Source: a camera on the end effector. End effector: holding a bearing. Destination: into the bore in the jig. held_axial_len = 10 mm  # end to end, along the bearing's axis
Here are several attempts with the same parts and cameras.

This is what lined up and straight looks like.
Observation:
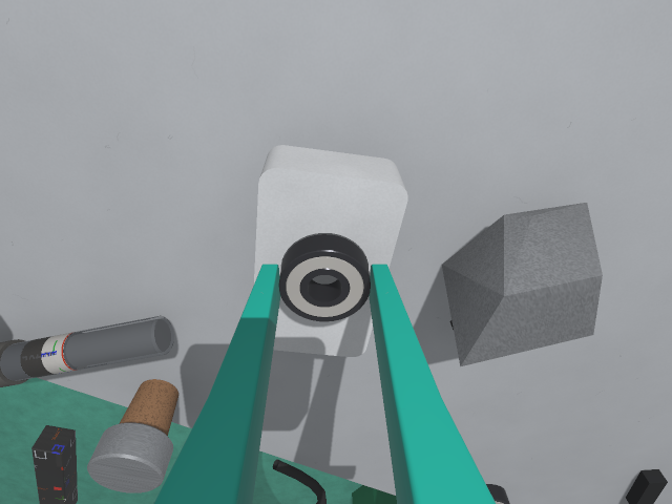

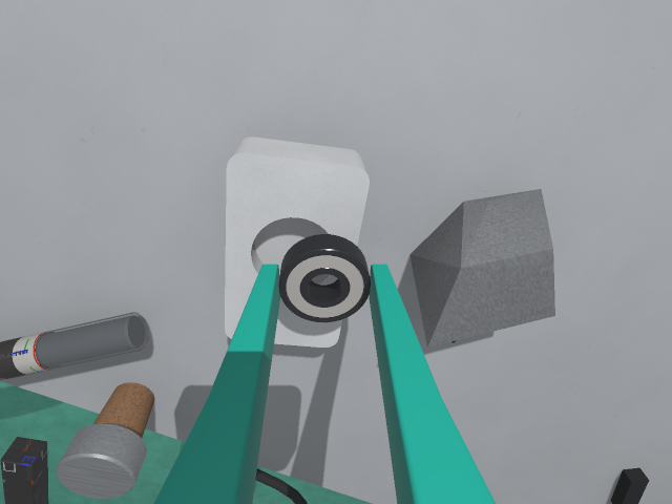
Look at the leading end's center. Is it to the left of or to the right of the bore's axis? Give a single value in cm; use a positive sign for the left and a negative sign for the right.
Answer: -1.10
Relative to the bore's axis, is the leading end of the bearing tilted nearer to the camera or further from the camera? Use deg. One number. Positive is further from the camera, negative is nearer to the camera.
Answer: -2.0
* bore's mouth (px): (293, 256)
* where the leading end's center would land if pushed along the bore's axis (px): (323, 261)
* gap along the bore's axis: 0.73 cm

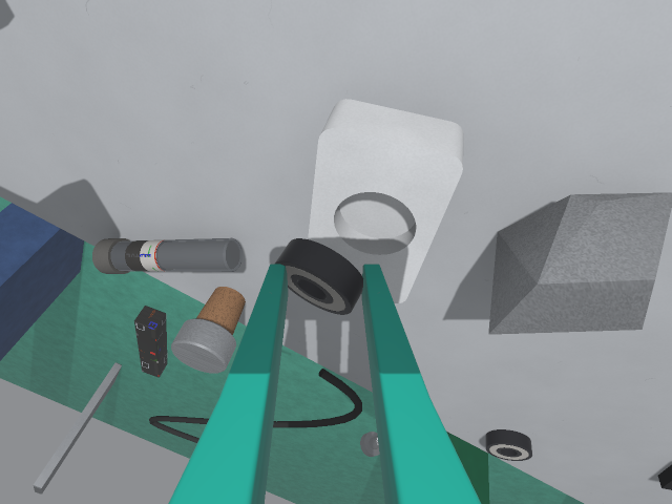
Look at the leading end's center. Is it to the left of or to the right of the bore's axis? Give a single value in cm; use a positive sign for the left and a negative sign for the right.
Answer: 1.27
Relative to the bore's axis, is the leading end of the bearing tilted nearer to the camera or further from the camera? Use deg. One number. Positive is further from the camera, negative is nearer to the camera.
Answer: -16.8
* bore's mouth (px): (374, 225)
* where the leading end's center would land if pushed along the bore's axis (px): (339, 224)
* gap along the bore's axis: 2.28 cm

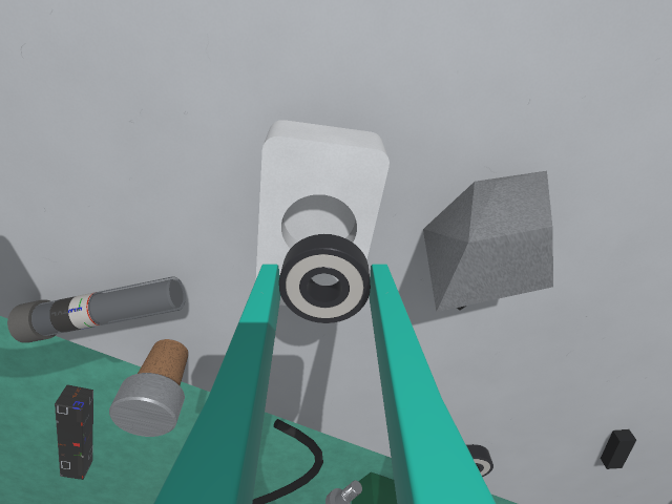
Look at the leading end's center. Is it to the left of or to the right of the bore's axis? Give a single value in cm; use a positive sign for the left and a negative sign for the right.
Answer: -0.26
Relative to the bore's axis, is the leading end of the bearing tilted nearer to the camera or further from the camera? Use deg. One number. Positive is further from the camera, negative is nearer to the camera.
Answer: 3.7
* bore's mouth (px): (319, 229)
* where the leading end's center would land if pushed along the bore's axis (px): (325, 232)
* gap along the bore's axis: 2.79 cm
